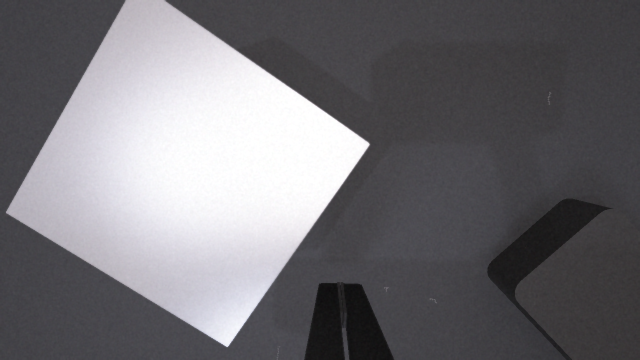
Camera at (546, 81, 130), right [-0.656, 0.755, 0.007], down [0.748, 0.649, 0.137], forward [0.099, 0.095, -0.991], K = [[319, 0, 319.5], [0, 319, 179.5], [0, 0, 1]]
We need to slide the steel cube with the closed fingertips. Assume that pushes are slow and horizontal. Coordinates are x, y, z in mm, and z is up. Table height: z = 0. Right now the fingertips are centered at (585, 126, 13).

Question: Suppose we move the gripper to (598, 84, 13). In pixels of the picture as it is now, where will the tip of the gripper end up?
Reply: (235, 245)

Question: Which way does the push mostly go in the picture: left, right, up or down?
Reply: left

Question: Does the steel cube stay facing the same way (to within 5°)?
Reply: No.

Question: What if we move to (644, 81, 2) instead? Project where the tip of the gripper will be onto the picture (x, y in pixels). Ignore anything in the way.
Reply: (167, 310)

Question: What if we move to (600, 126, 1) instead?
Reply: (315, 299)
